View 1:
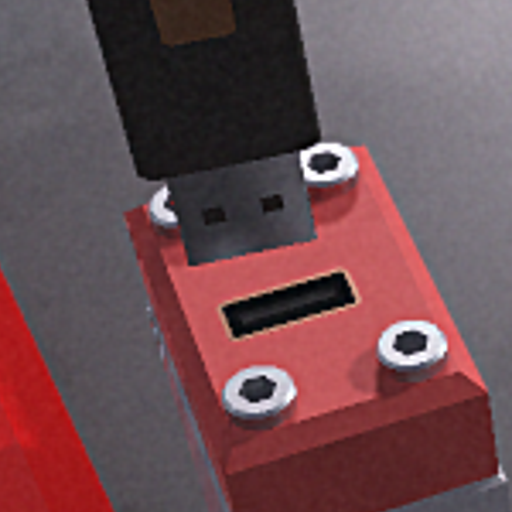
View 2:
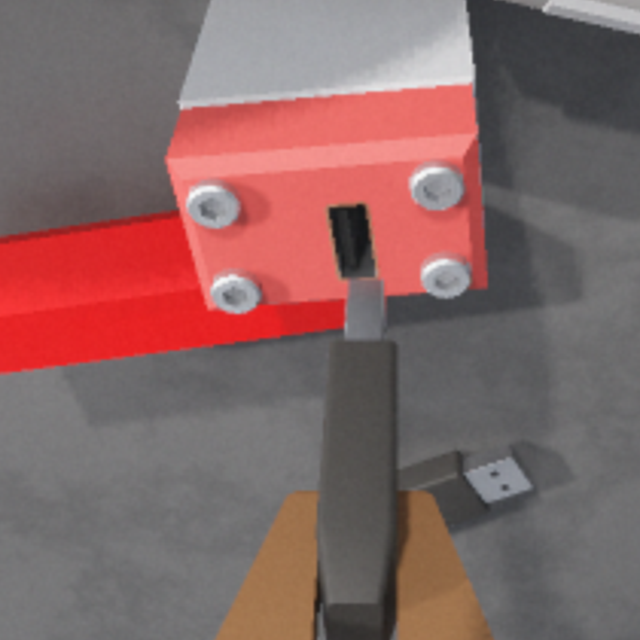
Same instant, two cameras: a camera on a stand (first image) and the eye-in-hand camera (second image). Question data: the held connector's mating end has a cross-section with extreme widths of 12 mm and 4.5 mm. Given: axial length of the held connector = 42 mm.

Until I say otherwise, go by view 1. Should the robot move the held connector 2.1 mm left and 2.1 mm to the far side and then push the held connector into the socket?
No. That move goes the wrong way. Roll the held connector 5.8 degrees counterclockwise, as seen from its back end. Shift the held connector 2.1 mm right and 2.1 mm to the far side. Then guide it straight in.
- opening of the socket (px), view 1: (289, 304)
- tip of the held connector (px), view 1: (250, 239)
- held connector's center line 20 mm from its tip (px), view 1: (208, 68)
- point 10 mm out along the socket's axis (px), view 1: (271, 229)
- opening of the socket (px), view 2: (352, 242)
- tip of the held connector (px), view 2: (366, 313)
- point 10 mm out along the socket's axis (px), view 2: (350, 294)
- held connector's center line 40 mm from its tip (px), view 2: (356, 615)
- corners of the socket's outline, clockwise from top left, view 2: (327, 207), (365, 203), (376, 276), (340, 279)
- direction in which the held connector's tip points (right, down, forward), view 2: [0.00, -0.57, 0.82]
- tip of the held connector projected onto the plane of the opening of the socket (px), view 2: (368, 255)
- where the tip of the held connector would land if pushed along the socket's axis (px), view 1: (270, 323)
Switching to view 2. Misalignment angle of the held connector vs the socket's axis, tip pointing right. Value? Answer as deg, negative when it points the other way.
0.0
